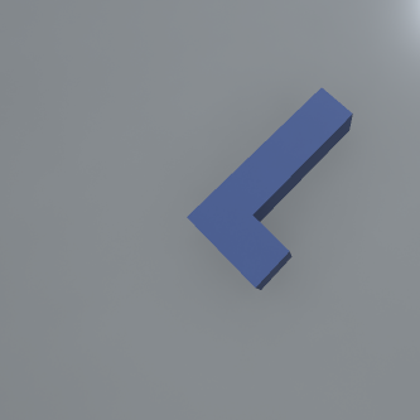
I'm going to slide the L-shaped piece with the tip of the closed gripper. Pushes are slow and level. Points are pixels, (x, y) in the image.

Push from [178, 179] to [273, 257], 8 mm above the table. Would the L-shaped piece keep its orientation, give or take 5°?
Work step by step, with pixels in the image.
In the image, it goes mostly right.
The center of mass is at [271, 186].
The push's line passes below the center of mass.
Pushing right, below the center of mass, turns it counterclockwise.
Answer: No.
